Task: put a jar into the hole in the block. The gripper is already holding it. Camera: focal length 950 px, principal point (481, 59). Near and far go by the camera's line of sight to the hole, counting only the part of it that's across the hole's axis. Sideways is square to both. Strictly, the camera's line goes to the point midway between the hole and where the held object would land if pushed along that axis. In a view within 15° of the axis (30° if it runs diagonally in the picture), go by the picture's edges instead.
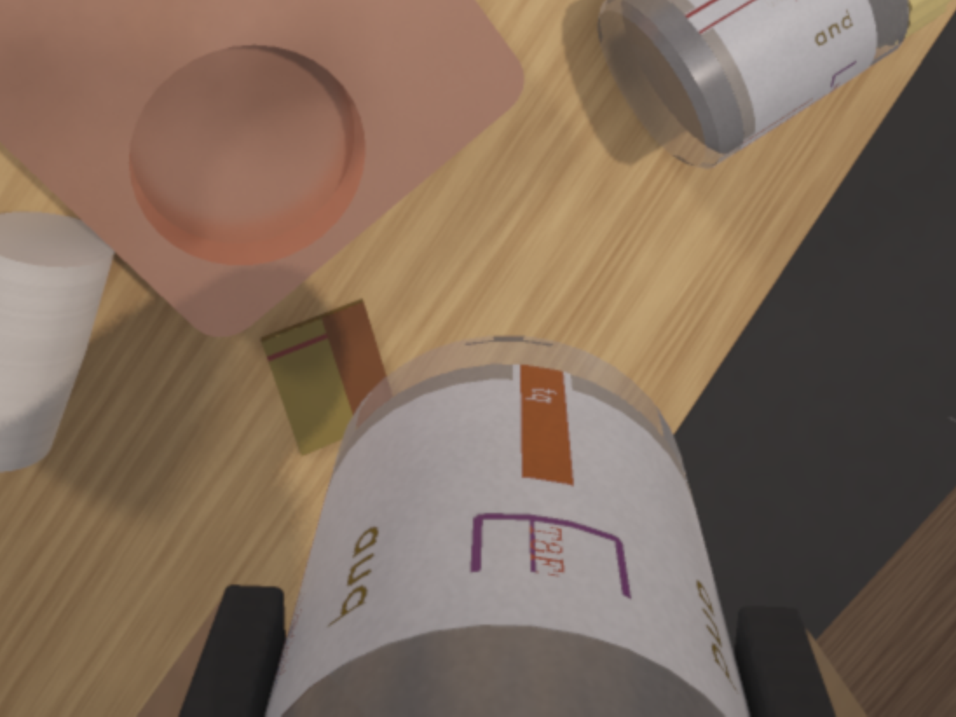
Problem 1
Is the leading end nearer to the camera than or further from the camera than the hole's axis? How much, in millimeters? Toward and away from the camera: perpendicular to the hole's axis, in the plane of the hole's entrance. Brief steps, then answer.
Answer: Leading end at (508, 480), hole at (251, 157)
Gap along the axis ≈ 85.4 mm
Pushed straight in, it lands at (362, 220)
Its miss has a component of 103.7 px further from the camera
Scale that way ≈ 4.59 px/mm
Offset = 103.7 / 4.59 = 22.6 mm
=> further, 22.6 mm

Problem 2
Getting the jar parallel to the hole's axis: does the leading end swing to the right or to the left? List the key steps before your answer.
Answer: Leading end at (508, 480)
30 mm back along its center line: (507, 697)
If it were straight, that would be at (619, 678)
The difference has a component of 110.7 px to the left
At about 10.86 px/mm, that's 110.7 / 10.86 = 10.2 mm
Its tail end leans asin(10.2 / 30) = 20° that way, so its leading end points to the right
=> left

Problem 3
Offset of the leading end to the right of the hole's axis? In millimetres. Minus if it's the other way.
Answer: 14.6

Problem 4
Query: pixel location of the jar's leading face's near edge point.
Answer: (457, 348)

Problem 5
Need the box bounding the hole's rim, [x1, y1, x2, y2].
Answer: [129, 45, 365, 264]

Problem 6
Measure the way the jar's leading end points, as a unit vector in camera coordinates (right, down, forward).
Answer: [0.03, -0.25, 0.97]

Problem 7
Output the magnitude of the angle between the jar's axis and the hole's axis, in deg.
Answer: 21°
